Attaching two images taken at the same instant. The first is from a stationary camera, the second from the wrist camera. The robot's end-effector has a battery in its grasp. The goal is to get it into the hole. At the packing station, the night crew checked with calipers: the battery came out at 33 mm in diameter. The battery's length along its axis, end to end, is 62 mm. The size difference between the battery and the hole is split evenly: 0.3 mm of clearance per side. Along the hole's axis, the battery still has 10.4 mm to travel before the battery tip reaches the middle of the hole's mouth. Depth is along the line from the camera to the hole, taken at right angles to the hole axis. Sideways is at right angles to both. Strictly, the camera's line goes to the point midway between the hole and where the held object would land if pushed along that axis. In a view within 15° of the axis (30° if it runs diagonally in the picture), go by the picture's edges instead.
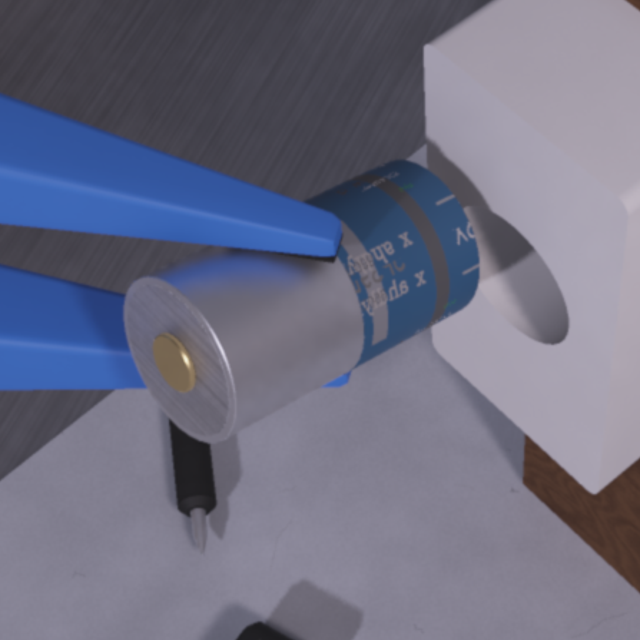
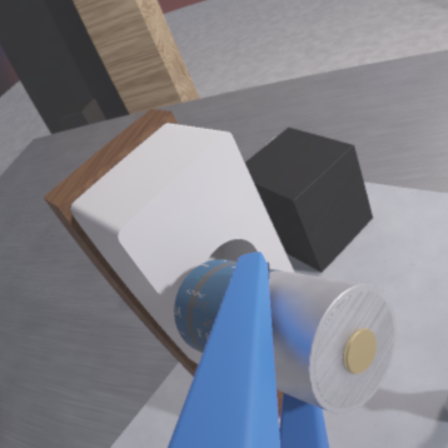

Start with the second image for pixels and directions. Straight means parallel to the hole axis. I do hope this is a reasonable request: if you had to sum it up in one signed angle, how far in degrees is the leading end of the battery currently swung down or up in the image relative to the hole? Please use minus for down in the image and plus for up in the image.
-5°
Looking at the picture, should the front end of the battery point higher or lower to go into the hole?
higher
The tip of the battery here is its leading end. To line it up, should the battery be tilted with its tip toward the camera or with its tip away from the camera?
Tilt it 14° with its tip toward the camera.
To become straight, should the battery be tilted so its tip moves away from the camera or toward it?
It should be tilted so its tip moves toward the camera.
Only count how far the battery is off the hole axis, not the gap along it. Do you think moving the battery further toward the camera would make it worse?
Yes
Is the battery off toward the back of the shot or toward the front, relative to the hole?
Toward the front
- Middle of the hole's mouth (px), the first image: (511, 276)
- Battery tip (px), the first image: (423, 236)
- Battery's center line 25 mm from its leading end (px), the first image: (328, 284)
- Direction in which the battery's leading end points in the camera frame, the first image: [0.71, -0.38, 0.59]
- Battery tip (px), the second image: (216, 306)
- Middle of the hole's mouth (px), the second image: (230, 281)
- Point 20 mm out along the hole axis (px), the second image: (270, 298)
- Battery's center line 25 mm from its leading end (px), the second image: (263, 322)
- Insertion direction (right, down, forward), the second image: [-0.77, -0.12, 0.63]
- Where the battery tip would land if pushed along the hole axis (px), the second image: (196, 296)
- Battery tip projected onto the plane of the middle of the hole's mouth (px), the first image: (461, 208)
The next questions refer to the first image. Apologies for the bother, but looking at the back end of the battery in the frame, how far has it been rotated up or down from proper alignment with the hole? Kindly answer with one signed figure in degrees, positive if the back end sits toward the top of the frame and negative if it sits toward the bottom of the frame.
+7°
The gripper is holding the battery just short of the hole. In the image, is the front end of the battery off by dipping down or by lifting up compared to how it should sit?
down
